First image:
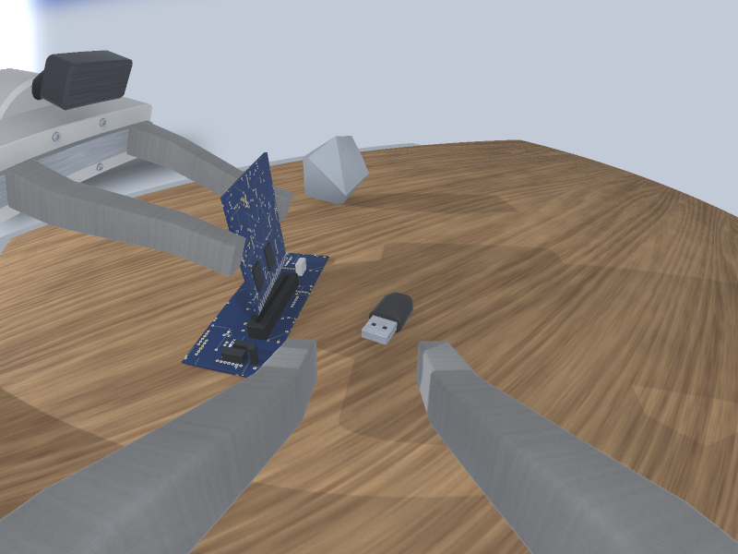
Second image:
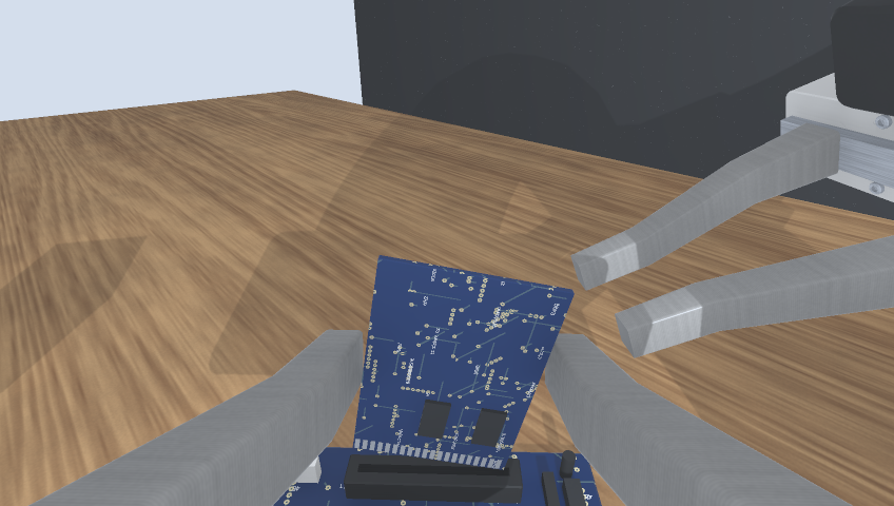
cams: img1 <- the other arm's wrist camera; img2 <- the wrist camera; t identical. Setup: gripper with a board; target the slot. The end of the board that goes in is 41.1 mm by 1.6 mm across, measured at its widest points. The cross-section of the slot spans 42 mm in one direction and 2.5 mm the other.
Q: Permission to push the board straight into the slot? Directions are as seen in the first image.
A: Not yet. Swing the board's back end 5.3° right and 9.5° away from the camera, pivoting on its leading end. Shift the board 0.0012 m towards the camera. Then slide it straight in.
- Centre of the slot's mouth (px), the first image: (274,296)
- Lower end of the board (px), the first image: (272,284)
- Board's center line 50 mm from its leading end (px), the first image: (250,192)
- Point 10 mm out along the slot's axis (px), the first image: (271,279)
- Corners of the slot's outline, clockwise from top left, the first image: (286,275), (290,275), (259,322), (254,322)
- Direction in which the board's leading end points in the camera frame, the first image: [0.03, 0.76, 0.65]
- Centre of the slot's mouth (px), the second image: (433,469)
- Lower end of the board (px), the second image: (429,456)
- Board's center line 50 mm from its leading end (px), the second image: (468,308)
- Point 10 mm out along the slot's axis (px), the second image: (433,445)
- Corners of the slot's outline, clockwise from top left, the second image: (359,463), (509,467), (510,476), (357,471)
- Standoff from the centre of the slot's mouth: 0.0061 m
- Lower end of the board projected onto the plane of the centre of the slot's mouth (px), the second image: (429,471)
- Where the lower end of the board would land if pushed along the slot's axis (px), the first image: (273,295)
